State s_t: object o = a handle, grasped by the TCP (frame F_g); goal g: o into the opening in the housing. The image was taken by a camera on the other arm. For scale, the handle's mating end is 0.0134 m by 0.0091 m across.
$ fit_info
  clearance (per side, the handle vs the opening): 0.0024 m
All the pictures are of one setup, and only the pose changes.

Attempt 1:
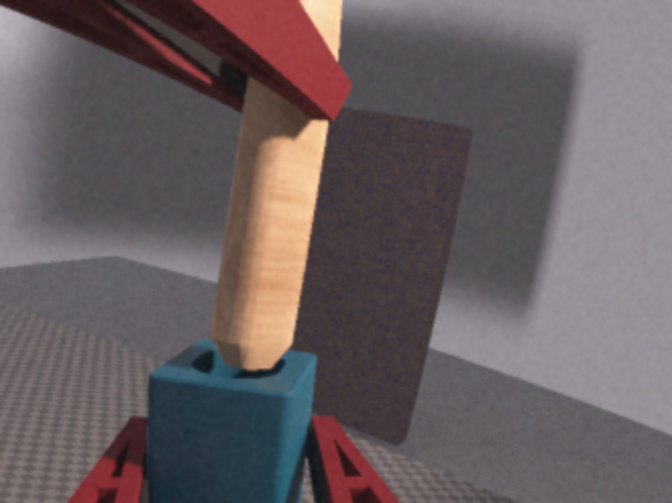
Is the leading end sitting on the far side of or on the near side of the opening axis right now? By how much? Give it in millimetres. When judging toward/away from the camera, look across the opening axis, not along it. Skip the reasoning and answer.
Near side, 2.3 mm

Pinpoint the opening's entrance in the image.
[239, 362]

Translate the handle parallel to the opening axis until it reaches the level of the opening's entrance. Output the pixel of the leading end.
[247, 367]

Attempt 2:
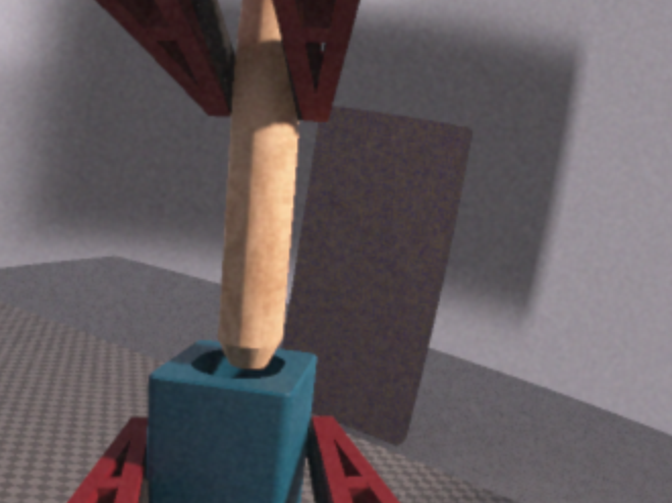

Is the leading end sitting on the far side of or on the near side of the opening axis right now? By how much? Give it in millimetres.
Far side, 0.2 mm

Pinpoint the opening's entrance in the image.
[239, 362]

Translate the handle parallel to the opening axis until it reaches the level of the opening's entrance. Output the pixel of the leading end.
[249, 363]

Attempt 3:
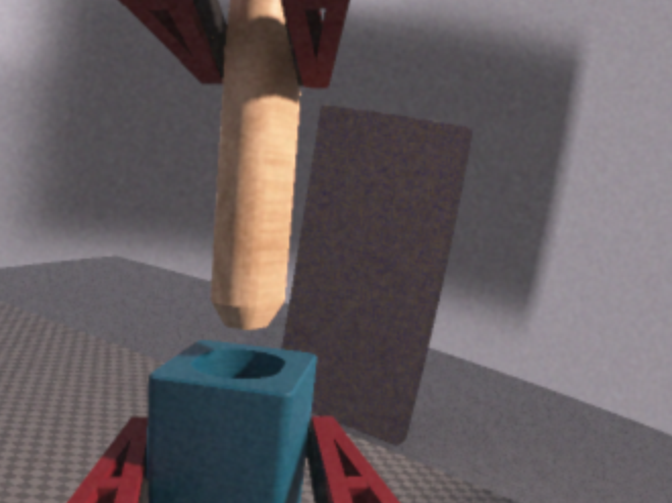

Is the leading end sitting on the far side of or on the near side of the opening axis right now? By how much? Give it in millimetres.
Far side, 2.5 mm

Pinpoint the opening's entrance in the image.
[239, 362]

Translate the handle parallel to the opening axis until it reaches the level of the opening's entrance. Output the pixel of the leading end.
[243, 359]

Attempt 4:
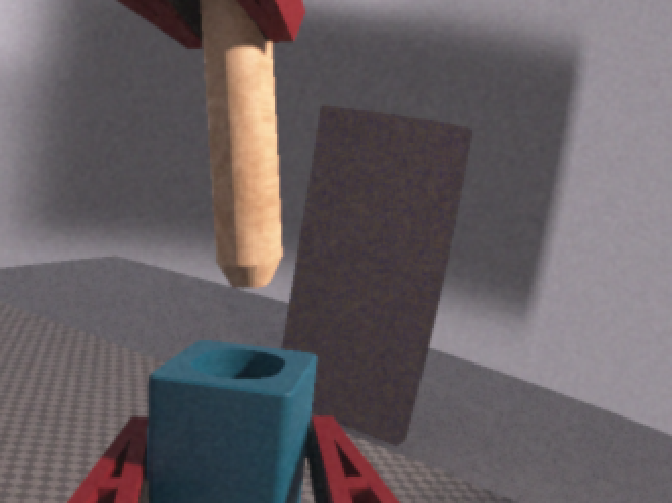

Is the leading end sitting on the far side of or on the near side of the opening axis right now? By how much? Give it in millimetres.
Far side, 4.1 mm

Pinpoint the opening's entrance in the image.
[239, 362]

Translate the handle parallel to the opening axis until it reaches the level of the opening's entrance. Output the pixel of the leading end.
[245, 356]

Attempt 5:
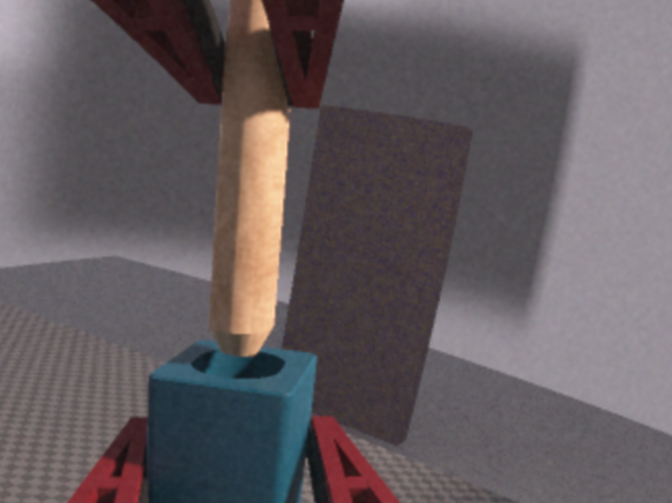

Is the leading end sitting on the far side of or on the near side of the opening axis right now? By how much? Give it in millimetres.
0.0 mm

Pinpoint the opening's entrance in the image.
[239, 362]

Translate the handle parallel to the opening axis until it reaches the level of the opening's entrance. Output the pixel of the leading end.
[239, 362]

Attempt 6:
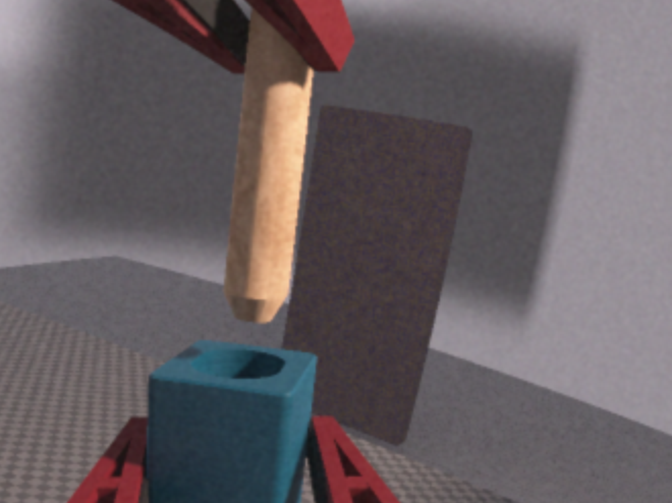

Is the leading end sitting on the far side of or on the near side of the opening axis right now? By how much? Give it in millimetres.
Near side, 0.3 mm

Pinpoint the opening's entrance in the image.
[239, 362]

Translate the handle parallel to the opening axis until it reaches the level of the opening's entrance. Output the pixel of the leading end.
[250, 364]

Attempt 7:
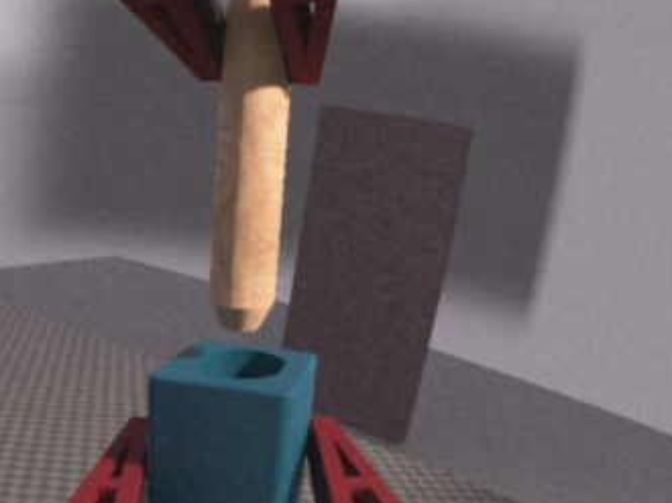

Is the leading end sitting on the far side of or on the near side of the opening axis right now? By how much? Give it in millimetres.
Far side, 0.5 mm

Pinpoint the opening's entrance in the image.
[239, 362]

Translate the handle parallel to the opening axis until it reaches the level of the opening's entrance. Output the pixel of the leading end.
[237, 361]
